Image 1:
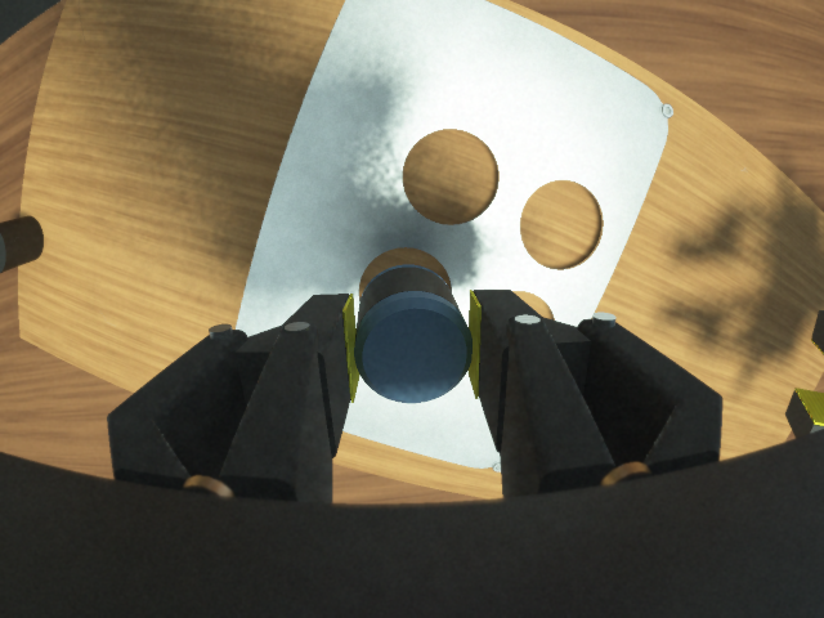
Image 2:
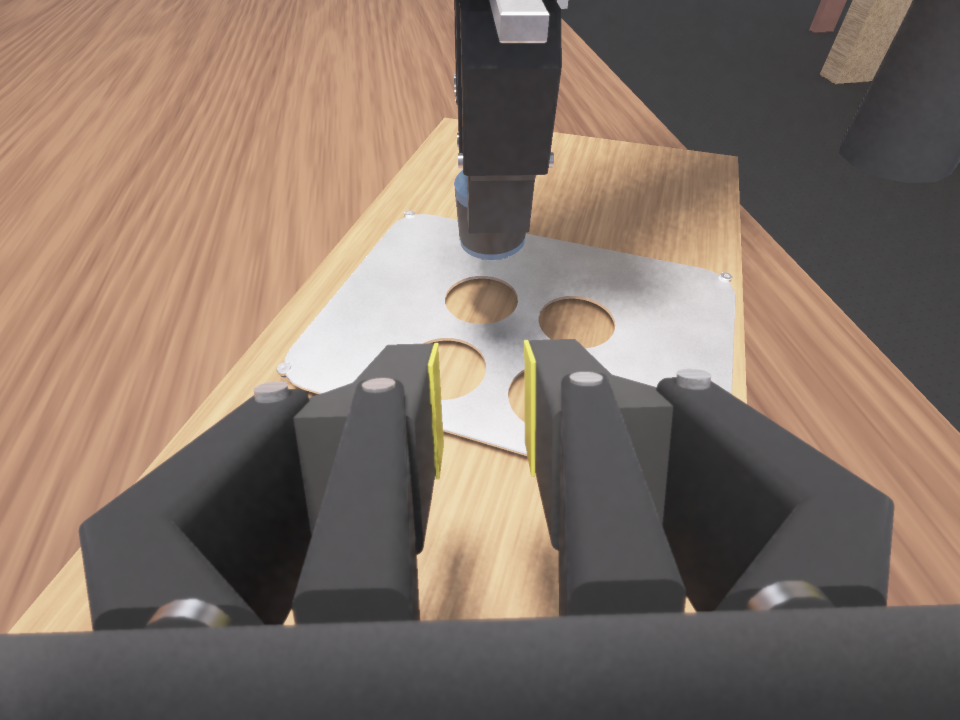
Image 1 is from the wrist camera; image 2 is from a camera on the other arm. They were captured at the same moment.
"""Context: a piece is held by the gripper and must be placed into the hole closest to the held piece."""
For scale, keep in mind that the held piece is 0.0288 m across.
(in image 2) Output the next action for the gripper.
Swing the piece's tail end 3° to the right and 3° further from the camera, pivoting on its leading end. Shift the piece 5.1 mm to the left. Then guide it straight in.
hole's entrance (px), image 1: (405, 293)
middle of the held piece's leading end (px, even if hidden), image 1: (406, 308)
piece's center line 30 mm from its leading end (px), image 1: (414, 354)
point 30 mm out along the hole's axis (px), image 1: (406, 321)
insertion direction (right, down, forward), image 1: [-0.03, -0.32, 0.95]
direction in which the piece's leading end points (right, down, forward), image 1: [-0.07, -0.36, 0.93]
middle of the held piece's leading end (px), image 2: (492, 242)
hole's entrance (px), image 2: (481, 298)
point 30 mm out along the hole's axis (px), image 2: (481, 247)
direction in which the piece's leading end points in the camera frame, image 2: [0.05, 0.63, 0.77]
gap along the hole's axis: 32.7 mm
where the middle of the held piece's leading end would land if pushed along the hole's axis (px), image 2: (491, 298)
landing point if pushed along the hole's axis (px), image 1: (405, 280)
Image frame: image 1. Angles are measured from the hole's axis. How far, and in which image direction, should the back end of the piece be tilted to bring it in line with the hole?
3° to the left
